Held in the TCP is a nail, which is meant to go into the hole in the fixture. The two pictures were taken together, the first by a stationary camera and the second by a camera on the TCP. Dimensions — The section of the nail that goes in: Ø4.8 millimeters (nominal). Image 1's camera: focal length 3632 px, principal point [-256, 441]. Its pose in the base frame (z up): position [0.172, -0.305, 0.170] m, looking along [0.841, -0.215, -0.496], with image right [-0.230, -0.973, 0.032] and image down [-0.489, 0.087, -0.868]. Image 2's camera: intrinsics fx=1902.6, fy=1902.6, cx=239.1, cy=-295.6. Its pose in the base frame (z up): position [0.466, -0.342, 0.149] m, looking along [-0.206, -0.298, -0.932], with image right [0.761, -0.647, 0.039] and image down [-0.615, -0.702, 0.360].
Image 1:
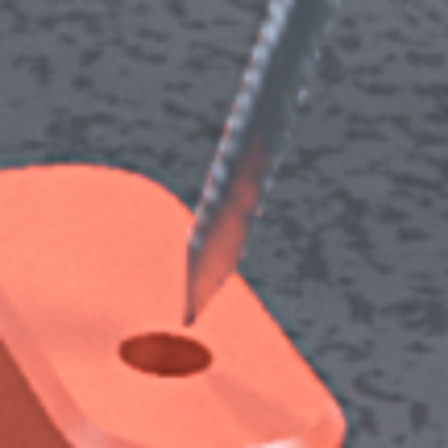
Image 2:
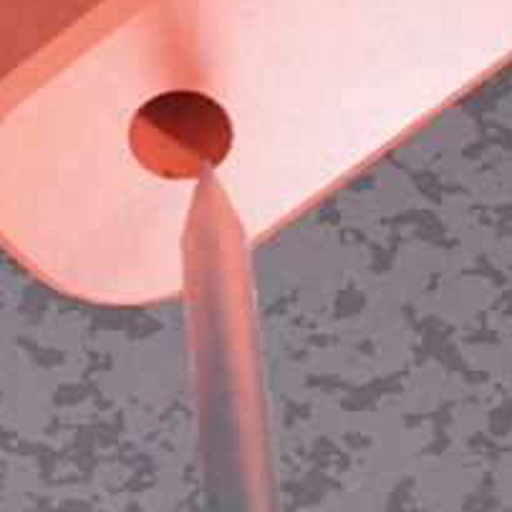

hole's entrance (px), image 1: [165, 354]
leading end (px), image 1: [187, 325]
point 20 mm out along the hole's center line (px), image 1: [188, 130]
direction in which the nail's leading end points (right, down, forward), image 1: [-0.24, 0.82, 0.52]
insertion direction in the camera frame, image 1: [-0.03, 0.87, 0.50]
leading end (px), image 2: [205, 163]
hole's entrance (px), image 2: [180, 135]
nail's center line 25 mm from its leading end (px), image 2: [239, 470]
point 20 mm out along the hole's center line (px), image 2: [183, 317]
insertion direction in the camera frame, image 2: [-0.04, -0.36, 0.93]
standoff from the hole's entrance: 2.2 mm
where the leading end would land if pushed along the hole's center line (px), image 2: [204, 146]
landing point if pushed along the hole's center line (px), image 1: [184, 348]
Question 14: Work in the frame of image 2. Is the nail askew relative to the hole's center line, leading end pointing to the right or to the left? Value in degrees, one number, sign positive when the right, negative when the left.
-3
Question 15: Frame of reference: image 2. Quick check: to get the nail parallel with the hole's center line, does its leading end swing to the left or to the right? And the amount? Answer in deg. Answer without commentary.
right, 3 deg
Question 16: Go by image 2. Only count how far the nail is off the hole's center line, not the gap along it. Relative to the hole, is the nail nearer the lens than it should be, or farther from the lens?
Farther
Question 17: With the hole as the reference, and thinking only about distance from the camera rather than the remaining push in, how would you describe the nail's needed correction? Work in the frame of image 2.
Closer to the camera
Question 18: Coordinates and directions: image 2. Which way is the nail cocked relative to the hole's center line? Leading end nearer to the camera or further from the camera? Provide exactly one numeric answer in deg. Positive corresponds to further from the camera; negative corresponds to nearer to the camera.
-12
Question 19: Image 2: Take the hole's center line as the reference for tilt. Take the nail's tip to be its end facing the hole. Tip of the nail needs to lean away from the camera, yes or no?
Yes
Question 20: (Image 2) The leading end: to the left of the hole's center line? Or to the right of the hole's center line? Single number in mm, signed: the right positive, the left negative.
+1.7
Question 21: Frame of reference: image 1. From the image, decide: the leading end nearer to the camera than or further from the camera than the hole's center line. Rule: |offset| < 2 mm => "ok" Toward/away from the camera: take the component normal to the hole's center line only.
ok
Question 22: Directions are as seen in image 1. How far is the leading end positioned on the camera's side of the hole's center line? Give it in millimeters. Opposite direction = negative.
-1.3
